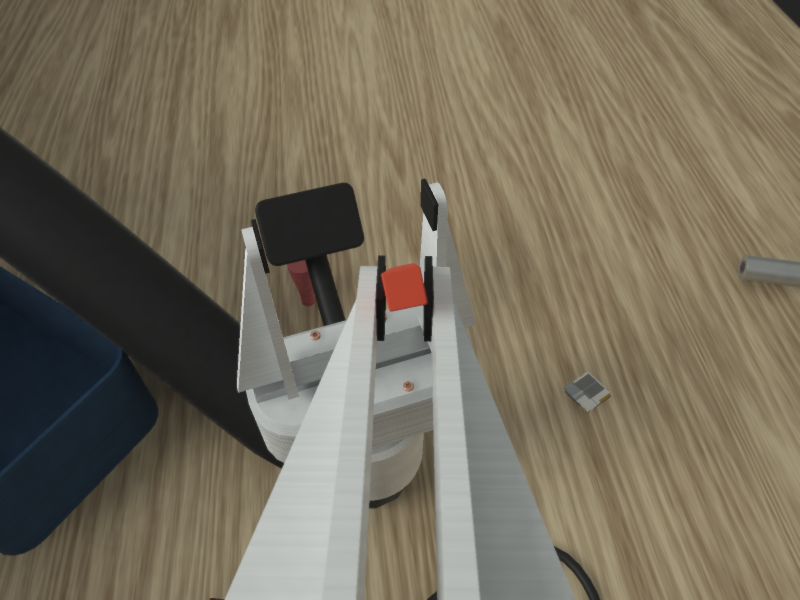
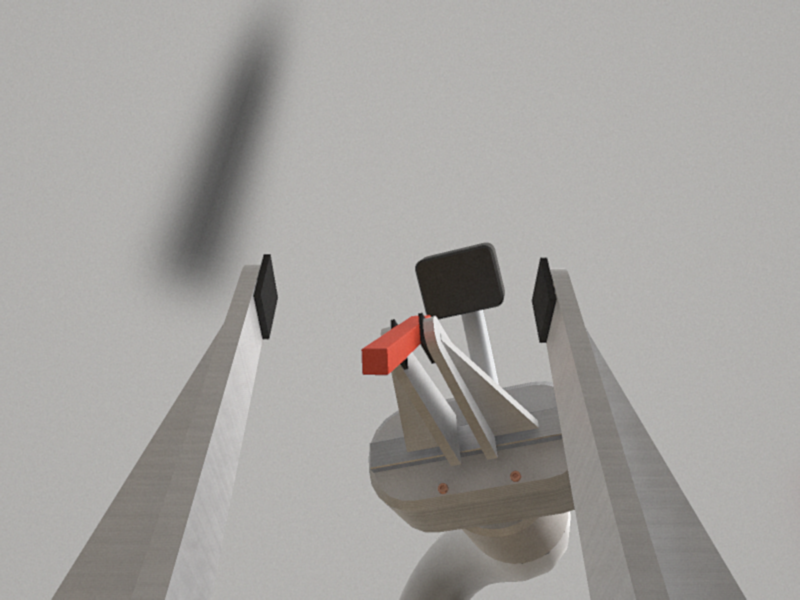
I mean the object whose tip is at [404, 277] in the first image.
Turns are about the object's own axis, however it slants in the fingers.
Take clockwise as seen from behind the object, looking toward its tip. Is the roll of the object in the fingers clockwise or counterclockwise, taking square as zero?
counterclockwise
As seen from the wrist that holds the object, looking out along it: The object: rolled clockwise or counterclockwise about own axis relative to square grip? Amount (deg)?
12.4 deg counterclockwise
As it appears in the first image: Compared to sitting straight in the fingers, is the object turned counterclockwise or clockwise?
counterclockwise
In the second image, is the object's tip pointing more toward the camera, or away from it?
toward
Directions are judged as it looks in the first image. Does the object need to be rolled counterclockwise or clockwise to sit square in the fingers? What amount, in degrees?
12.4 deg clockwise
